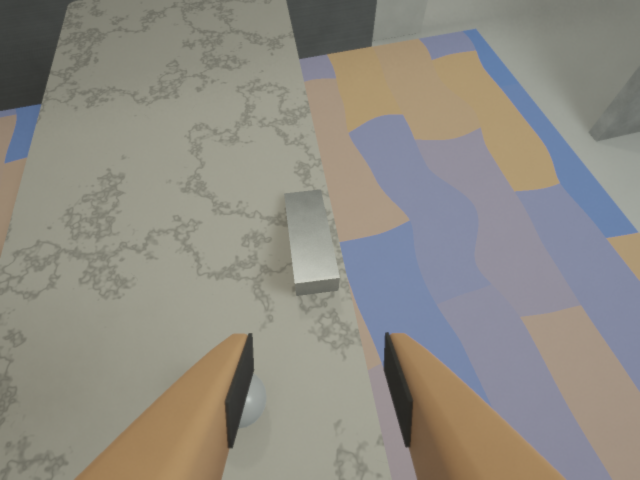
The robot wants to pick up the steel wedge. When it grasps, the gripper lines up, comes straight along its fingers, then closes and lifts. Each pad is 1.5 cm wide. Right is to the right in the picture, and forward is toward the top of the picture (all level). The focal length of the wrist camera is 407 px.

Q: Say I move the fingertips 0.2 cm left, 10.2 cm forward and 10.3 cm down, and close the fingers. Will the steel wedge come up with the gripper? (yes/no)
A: yes
